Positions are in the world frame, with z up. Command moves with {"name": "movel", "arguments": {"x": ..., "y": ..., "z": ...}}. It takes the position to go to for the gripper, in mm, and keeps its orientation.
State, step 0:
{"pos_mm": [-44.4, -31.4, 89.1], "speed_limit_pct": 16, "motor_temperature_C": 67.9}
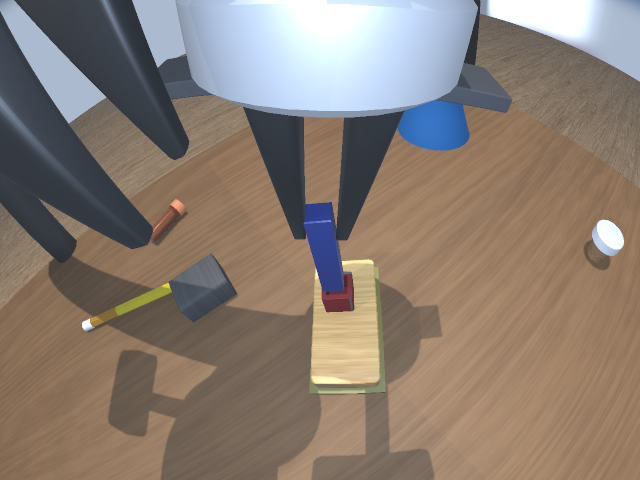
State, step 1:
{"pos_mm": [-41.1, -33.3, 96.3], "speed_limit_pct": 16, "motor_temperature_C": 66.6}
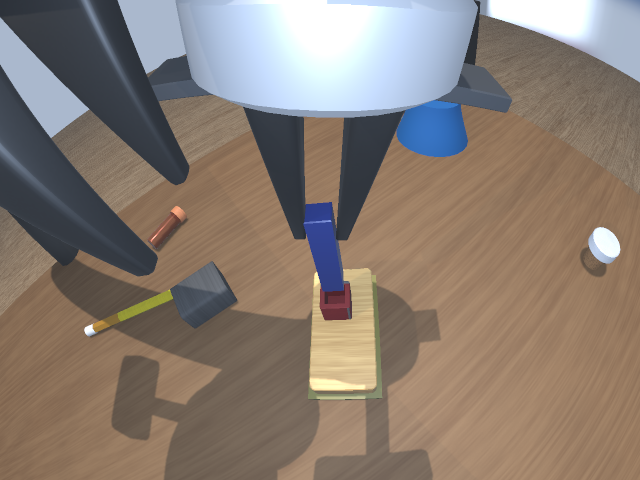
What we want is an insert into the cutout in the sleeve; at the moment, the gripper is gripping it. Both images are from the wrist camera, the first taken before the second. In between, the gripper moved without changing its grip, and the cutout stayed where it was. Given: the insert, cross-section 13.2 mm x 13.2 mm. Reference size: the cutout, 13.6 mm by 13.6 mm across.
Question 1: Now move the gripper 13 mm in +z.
{"name": "movel", "arguments": {"x": -41.1, "y": -33.3, "z": 109.3}}

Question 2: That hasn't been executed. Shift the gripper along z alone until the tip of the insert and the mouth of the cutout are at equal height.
{"name": "movel", "arguments": {"x": -41.1, "y": -33.3, "z": 87.6}}
